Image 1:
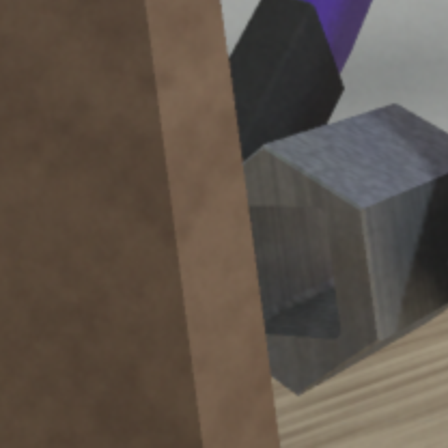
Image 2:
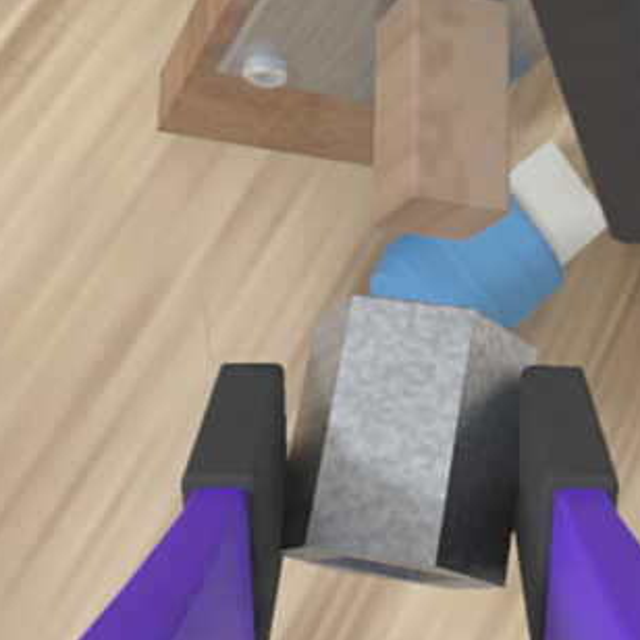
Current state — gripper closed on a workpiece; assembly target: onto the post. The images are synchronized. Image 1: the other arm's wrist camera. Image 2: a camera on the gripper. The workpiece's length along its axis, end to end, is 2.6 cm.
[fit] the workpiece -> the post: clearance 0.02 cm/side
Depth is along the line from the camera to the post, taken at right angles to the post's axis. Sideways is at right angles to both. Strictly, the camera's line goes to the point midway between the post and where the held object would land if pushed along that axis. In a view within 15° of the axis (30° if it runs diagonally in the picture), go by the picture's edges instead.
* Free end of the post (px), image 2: [440, 220]
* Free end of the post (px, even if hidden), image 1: [190, 330]
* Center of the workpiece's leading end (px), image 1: [279, 270]
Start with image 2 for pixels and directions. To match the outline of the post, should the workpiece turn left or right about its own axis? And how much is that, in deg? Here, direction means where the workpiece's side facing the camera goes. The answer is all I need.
Right, 1 degree
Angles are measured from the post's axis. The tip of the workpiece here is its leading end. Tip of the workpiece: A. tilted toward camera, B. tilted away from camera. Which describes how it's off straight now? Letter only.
B
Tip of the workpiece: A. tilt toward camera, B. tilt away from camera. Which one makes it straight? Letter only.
A
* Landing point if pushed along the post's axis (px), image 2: [426, 211]
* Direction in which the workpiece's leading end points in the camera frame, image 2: [0.15, -0.94, 0.29]
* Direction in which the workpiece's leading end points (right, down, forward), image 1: [-0.62, 0.04, -0.78]
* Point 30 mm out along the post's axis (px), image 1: [319, 257]
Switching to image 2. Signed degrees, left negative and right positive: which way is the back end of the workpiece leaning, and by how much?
-9°
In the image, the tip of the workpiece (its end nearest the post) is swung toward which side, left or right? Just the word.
right
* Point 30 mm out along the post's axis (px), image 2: [439, 476]
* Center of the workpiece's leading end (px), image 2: [425, 334]
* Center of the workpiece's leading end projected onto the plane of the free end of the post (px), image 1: [213, 307]
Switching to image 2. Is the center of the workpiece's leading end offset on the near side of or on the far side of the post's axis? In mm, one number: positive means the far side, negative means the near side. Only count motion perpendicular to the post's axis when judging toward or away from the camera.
-3.1
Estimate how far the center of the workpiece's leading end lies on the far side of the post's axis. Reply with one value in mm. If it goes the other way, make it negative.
-3.1
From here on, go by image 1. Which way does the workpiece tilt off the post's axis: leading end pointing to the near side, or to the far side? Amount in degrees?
Far side, 10 degrees
